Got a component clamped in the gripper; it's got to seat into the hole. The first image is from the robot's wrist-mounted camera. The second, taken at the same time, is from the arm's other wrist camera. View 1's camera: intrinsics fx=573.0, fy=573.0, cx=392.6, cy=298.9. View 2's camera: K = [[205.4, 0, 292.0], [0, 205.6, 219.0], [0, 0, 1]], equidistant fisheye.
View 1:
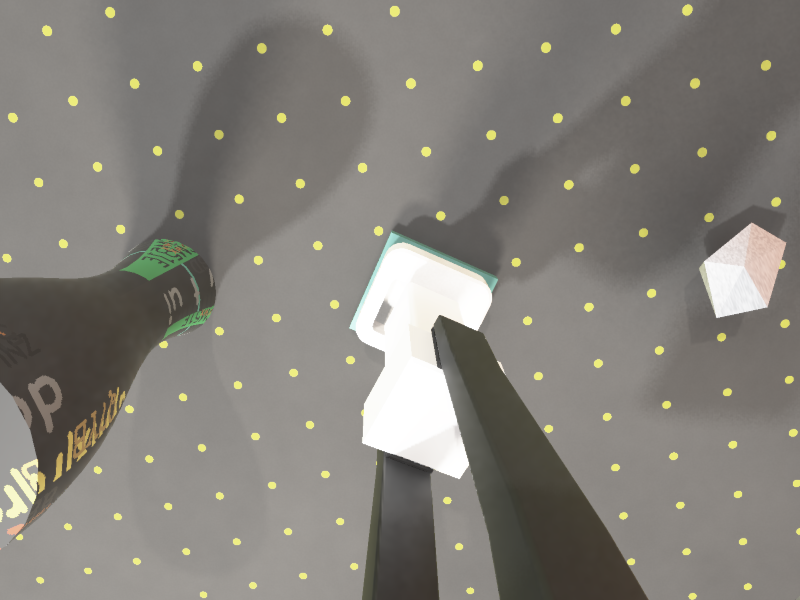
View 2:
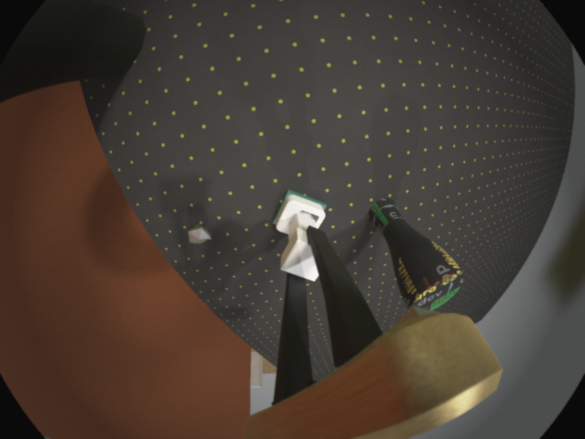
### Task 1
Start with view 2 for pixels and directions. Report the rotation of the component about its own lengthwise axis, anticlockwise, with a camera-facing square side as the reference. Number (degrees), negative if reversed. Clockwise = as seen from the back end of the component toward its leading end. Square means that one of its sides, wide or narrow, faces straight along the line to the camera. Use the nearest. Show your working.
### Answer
Across its leading end, its midline runs from [293, 221] to [310, 228]
Square to the camera, that would run from [292, 226] to [311, 223]
So it's rolled about 34° clockwise
=> -34
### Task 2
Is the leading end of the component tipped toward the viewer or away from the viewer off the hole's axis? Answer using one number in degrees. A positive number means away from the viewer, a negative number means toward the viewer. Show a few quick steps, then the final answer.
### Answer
Leading end at [301, 224]
50 mm back along its center line: [305, 250]
If it were straight, that would be at [307, 257]
The difference has a component of 6.9 px toward the viewer
At about 0.81 px/mm, that's 6.9 / 0.81 = 8.5 mm
Its back end leans asin(8.5 / 50) = 10° that way, so its leading end points away from the viewer
=> 10
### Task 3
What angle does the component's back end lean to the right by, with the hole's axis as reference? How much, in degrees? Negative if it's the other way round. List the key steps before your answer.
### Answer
Leading end at [301, 224]
50 mm back along its center line: [305, 250]
If it were straight, that would be at [307, 257]
The difference has a component of 0.9 px to the left
At about 1.14 px/mm, that's 0.9 / 1.14 = 0.8 mm
Its back end leans asin(0.8 / 50) = 1° that way, so its leading end points to the right
=> -1
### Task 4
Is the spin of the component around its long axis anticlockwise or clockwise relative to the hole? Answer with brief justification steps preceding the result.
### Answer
Across its leading end, its midline runs from [293, 221] to [310, 228]
Matched to the hole, that would run from [292, 221] to [310, 228]
So it's rolled about 2° clockwise
=> Clockwise
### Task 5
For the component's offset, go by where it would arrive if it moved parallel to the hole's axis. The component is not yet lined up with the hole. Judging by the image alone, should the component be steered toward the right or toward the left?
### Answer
Toward the right
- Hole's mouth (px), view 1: [408, 315]
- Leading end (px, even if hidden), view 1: [421, 315]
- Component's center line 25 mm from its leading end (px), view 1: [426, 347]
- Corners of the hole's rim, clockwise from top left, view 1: [393, 277], [448, 301], [423, 352], [370, 329]
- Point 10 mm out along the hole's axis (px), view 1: [408, 323]
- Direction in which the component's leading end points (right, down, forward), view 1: [-0.02, -0.42, 0.91]
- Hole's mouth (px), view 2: [305, 221]
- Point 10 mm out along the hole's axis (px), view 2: [307, 226]
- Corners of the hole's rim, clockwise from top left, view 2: [300, 209], [320, 216], [310, 232], [291, 226]
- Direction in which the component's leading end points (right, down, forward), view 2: [-0.02, -0.42, 0.91]
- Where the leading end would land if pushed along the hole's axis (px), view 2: [301, 222]
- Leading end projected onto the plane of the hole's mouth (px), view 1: [421, 312]
